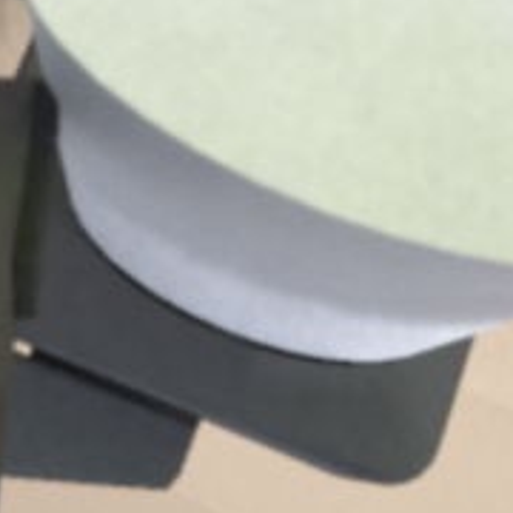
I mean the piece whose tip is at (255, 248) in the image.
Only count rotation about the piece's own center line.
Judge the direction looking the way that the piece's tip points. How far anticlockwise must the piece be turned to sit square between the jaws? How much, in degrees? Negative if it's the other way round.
21
